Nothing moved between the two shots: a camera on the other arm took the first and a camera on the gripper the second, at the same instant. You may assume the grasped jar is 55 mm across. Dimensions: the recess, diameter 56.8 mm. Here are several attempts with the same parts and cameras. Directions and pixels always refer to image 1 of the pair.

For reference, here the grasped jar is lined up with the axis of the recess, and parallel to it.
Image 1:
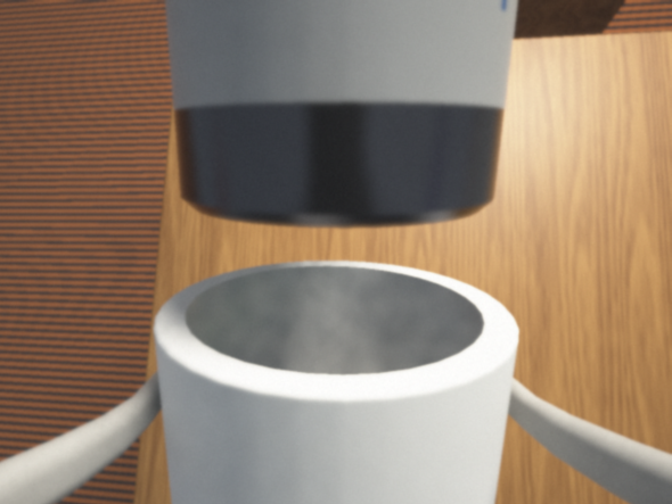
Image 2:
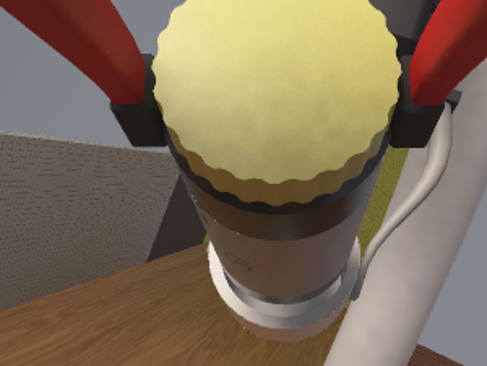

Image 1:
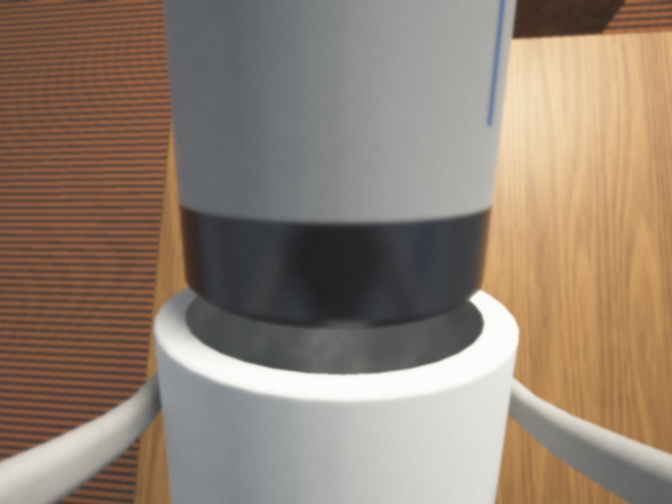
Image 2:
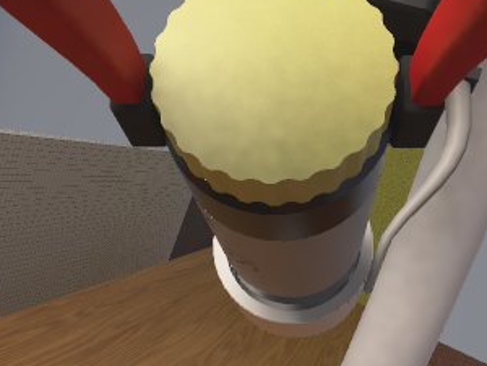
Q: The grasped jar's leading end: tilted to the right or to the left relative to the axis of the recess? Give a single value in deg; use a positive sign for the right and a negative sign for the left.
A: 0
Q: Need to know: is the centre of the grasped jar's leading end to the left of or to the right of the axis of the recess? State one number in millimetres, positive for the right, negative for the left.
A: -0.3
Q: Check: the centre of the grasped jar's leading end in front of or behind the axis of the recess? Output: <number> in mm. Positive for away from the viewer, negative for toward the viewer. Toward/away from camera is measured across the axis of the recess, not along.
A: -0.3
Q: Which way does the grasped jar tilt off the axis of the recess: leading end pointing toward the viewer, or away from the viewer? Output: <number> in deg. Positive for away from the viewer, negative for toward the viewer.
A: 0
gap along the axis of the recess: 5.8 mm

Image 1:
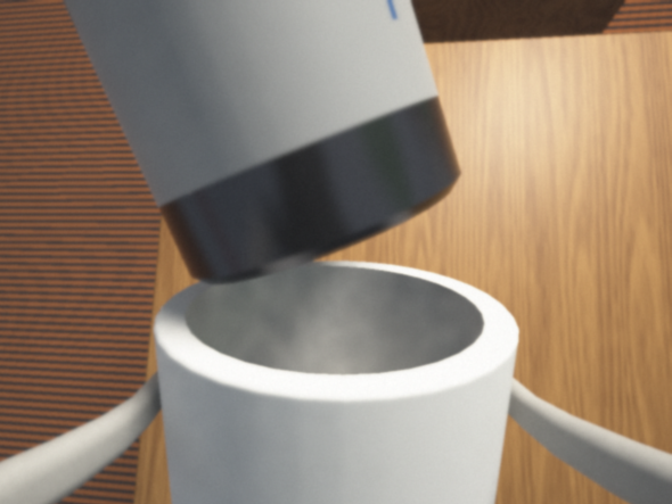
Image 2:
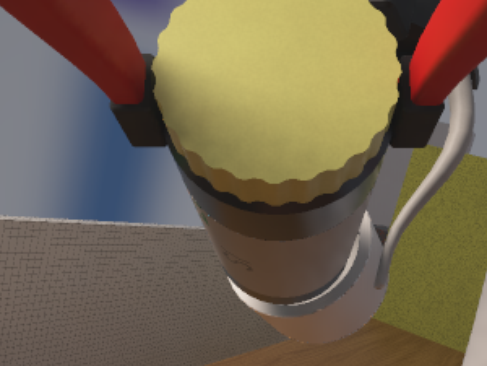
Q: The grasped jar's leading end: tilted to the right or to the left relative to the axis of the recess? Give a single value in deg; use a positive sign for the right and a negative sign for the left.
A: 21
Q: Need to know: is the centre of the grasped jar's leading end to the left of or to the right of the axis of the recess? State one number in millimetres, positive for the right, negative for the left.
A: -1.8
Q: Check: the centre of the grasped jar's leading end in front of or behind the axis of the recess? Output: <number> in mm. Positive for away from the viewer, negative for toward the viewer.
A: 4.7
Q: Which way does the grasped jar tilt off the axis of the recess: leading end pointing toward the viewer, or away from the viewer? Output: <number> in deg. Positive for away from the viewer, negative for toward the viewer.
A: -2
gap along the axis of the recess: 14.2 mm

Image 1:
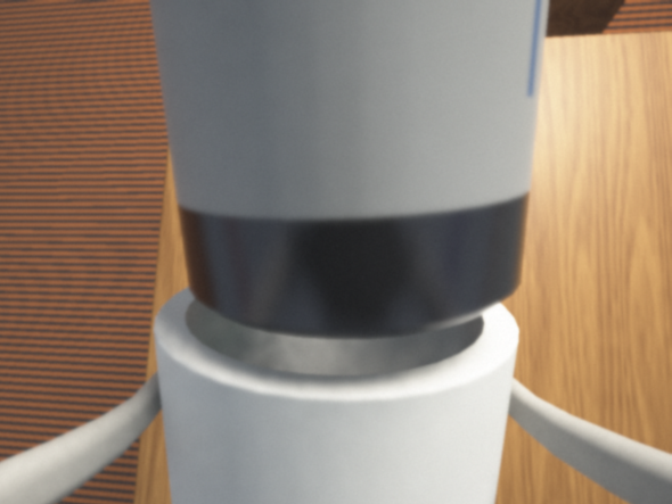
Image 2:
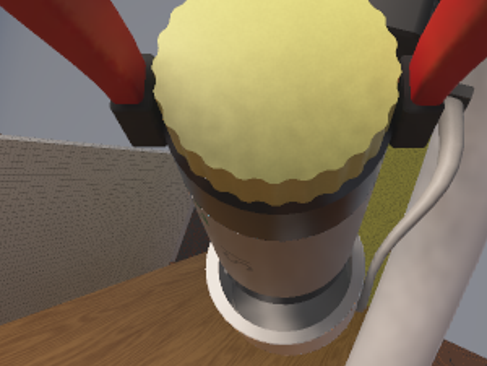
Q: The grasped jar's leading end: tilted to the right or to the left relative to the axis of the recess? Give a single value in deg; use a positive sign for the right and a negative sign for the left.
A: 3
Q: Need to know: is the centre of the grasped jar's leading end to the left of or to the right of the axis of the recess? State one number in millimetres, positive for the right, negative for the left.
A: 3.0
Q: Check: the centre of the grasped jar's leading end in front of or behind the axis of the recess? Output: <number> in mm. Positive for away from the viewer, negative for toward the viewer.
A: -7.7
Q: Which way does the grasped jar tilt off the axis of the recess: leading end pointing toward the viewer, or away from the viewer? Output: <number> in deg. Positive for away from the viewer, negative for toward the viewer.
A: 1
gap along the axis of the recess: 8.4 mm

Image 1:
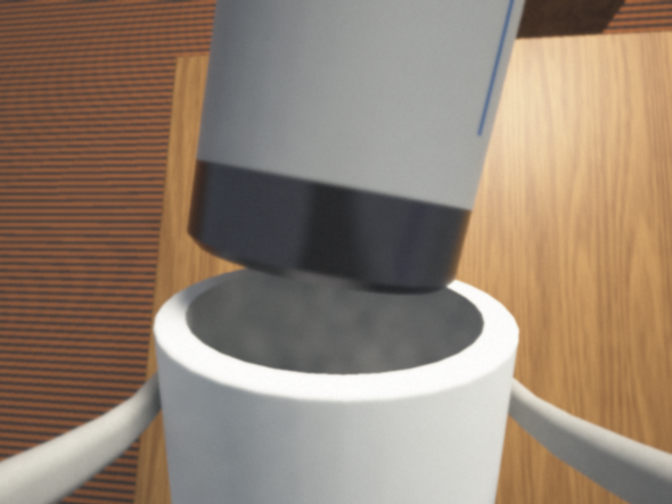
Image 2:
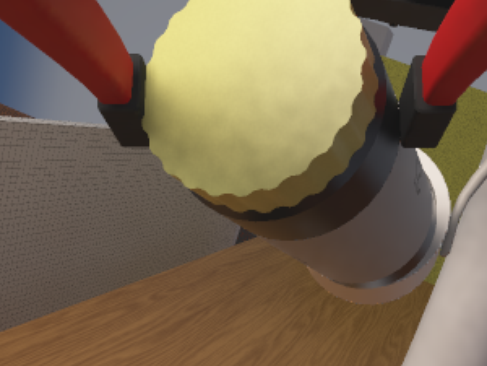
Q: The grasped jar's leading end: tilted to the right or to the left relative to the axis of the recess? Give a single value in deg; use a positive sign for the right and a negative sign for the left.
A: -10
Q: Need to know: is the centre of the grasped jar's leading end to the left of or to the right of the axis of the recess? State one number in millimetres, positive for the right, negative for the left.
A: -2.8
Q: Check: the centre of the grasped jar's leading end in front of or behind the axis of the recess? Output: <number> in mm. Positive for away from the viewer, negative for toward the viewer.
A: 7.8
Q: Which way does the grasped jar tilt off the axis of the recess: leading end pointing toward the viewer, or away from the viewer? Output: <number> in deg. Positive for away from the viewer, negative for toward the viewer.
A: -6
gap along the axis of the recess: 7.2 mm
